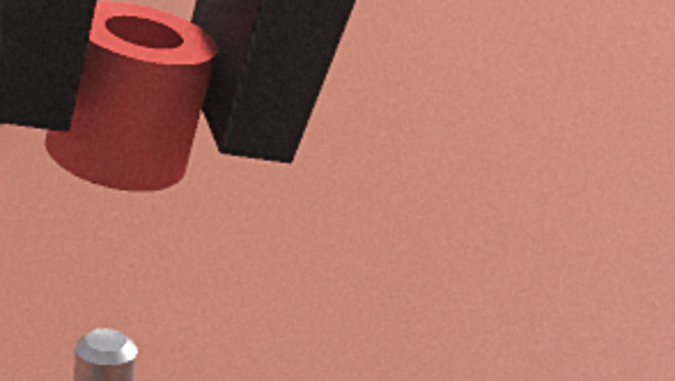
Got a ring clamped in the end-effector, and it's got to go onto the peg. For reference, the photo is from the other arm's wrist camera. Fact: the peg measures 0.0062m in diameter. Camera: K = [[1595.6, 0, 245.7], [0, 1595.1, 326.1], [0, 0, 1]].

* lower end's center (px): [115, 158]
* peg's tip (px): [106, 339]
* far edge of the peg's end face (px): [107, 328]
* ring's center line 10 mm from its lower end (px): [137, 62]
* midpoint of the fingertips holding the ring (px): [129, 92]
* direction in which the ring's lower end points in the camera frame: [-0.25, 0.83, 0.49]
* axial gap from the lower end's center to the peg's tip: 20 mm
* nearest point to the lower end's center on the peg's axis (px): [117, 164]
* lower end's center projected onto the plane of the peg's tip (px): [104, 333]
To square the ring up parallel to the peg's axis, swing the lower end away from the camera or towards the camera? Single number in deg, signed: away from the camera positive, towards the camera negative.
1
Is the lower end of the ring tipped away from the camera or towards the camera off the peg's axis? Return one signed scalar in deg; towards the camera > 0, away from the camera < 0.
1
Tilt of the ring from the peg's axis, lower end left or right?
left
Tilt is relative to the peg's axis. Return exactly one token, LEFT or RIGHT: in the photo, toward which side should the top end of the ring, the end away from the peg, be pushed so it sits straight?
LEFT
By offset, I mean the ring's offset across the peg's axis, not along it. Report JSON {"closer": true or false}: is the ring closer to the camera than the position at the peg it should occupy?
{"closer": false}
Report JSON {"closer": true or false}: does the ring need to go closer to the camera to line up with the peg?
{"closer": true}
